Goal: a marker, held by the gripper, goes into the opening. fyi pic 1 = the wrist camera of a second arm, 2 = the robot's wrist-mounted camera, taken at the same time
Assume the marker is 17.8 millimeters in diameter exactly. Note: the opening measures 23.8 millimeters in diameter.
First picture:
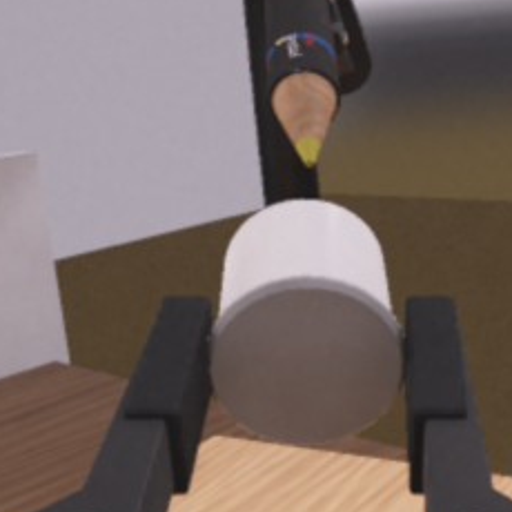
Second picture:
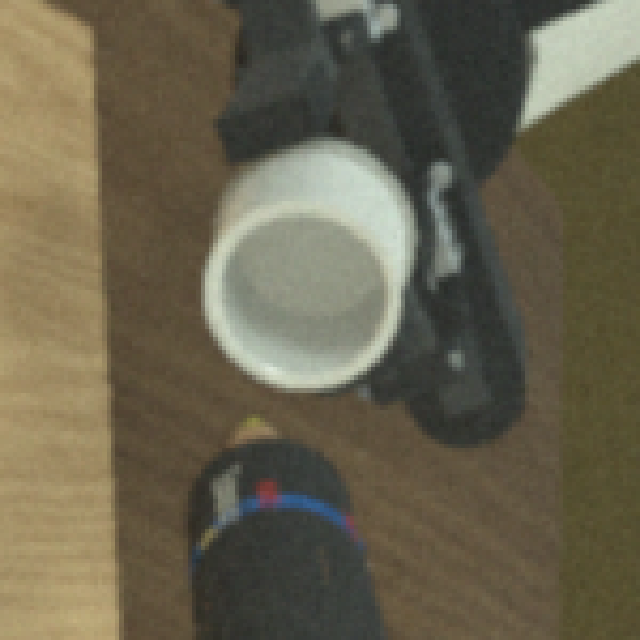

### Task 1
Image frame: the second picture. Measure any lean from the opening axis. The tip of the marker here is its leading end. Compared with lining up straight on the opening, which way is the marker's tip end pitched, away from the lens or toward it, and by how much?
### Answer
Away from the lens, 4°
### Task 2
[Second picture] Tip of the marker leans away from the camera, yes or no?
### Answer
Yes
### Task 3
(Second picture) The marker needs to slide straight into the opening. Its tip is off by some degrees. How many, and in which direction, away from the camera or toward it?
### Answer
4 degrees, away from the camera.
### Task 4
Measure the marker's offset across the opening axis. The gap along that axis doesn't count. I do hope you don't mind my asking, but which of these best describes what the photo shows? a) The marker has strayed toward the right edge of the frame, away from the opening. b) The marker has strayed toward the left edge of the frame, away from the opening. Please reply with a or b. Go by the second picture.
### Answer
b
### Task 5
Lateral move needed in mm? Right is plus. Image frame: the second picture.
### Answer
2.5 mm
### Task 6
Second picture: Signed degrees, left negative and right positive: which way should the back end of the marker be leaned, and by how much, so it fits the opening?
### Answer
-8°
